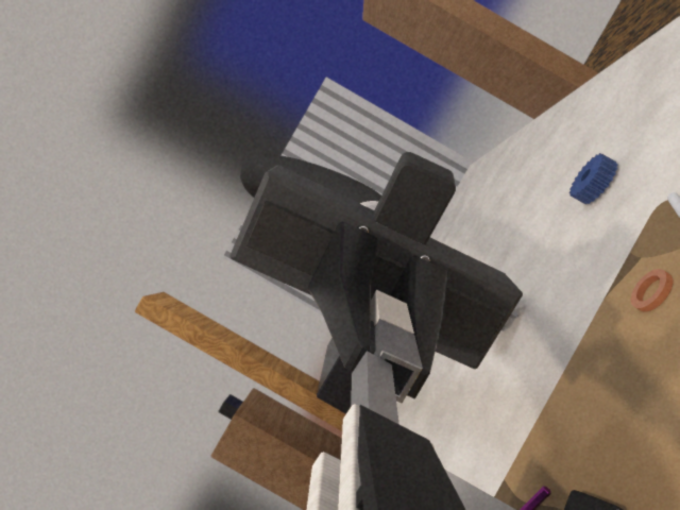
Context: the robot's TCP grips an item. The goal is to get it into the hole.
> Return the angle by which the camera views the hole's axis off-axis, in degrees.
30 deg

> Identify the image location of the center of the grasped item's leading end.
(371, 368)

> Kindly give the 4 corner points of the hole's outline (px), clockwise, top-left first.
(385, 359), (413, 371), (399, 396), (371, 384)

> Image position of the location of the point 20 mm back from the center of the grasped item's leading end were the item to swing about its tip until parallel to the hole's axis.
(373, 405)

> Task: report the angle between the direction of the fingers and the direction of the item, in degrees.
0 deg

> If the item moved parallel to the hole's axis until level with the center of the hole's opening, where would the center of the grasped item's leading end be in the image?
(371, 368)

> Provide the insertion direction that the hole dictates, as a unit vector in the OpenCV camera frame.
[0.02, -0.27, 0.96]

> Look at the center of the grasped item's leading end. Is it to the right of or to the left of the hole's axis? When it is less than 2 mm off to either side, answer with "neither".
left

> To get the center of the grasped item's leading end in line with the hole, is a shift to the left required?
no

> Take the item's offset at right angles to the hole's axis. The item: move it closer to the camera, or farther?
Farther

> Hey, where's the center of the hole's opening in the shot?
(392, 377)

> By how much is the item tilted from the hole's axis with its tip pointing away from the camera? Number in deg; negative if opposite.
0

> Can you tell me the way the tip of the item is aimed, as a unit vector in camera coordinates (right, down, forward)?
[0.02, -0.27, 0.96]

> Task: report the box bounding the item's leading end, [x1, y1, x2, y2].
[351, 350, 391, 386]

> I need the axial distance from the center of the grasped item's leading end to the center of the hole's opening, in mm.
0 mm

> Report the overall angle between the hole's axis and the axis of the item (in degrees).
0 deg

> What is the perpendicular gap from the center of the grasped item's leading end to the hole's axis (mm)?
7 mm
